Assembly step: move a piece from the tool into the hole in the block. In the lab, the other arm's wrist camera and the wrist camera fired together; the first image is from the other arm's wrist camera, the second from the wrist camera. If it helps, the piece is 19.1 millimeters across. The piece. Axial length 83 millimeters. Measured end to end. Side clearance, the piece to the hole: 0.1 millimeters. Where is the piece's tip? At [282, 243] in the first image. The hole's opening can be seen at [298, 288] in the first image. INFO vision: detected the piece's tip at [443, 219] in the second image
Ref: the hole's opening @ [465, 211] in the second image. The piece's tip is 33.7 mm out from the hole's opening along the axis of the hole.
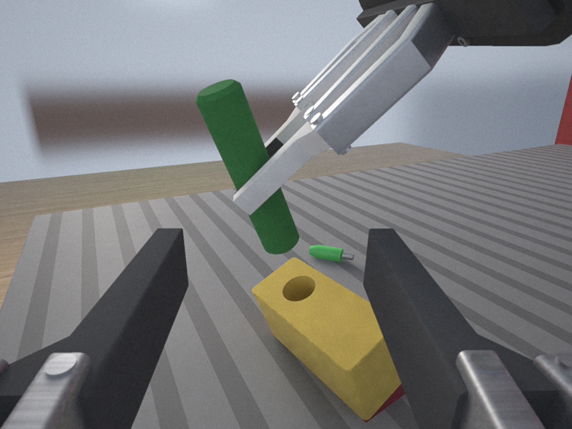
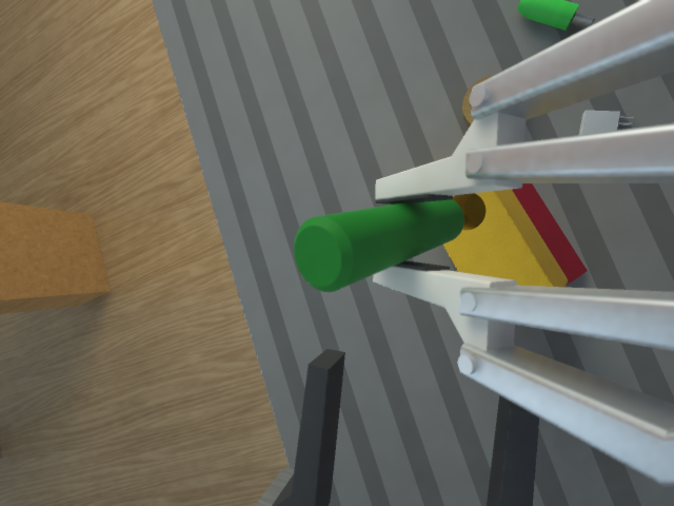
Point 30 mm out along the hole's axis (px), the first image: [282, 247]
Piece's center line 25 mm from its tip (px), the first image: [266, 205]
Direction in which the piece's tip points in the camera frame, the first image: [0.31, 0.78, 0.55]
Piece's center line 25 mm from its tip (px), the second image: [418, 226]
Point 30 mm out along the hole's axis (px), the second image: [444, 215]
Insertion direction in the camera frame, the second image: [0.60, -0.15, 0.79]
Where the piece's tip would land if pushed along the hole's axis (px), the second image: [467, 214]
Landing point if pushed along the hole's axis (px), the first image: [300, 289]
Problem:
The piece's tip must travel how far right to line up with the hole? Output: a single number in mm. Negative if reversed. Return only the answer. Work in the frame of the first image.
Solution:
-1
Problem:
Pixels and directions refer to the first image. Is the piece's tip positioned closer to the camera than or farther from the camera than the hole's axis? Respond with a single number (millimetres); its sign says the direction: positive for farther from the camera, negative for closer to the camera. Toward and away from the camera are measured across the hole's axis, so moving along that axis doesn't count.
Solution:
-2
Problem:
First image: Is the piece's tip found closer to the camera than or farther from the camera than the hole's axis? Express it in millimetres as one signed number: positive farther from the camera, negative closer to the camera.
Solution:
-2
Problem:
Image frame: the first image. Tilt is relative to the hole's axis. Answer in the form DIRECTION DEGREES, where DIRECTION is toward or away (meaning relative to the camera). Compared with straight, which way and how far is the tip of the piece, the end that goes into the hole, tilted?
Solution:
away 2
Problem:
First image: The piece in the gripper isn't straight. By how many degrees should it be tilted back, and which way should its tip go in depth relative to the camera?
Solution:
2°, tip toward the camera
